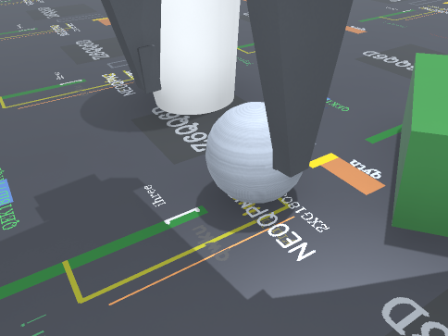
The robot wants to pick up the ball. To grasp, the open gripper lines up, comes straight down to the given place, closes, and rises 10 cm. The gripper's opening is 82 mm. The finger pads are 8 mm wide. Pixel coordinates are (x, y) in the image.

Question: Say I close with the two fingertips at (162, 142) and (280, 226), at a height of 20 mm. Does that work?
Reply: No
